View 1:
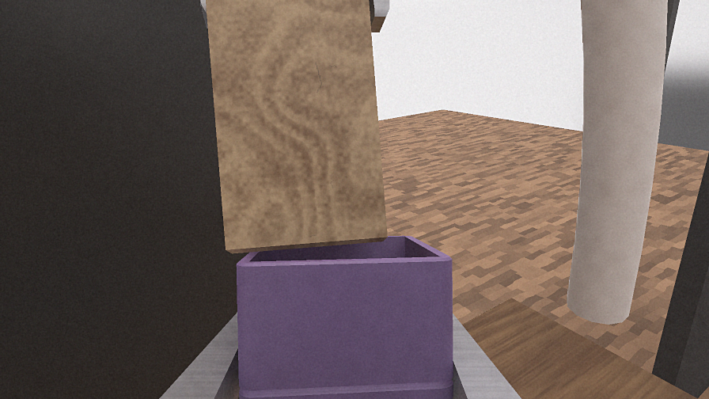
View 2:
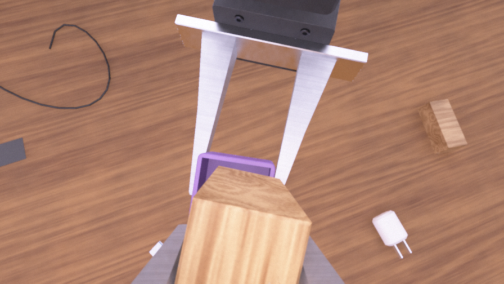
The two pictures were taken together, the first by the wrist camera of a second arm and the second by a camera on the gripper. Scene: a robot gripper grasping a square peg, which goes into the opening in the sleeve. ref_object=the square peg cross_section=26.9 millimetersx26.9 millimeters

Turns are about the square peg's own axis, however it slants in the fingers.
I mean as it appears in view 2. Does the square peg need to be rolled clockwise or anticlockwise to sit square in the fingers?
Anticlockwise

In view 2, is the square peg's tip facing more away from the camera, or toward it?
Away
